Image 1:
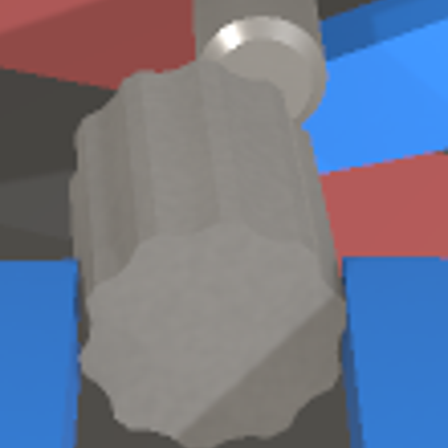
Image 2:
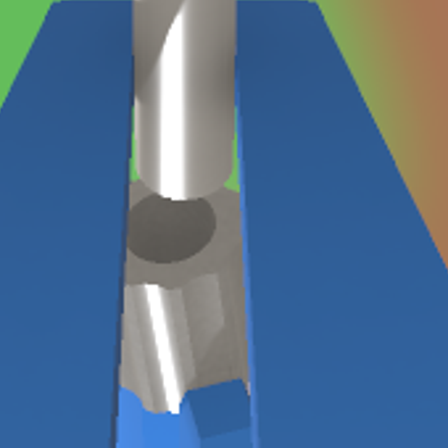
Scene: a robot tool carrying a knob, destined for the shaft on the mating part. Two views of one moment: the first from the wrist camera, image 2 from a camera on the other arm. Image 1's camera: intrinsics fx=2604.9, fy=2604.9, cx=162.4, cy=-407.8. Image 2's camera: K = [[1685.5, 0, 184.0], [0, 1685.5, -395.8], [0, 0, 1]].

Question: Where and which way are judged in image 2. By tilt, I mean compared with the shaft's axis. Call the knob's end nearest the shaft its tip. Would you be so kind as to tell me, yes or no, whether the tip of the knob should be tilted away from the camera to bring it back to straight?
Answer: No
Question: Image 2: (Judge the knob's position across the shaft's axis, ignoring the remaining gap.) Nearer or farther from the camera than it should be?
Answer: farther
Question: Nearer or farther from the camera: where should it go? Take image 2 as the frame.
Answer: nearer
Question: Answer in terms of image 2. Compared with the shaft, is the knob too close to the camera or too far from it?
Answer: Too far
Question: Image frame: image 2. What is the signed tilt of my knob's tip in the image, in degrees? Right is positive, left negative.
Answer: -6.9°
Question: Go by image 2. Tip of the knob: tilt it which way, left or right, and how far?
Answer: 6.9° to the right
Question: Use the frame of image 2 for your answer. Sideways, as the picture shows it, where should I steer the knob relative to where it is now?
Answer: Further right
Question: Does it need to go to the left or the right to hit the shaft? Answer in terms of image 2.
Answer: right
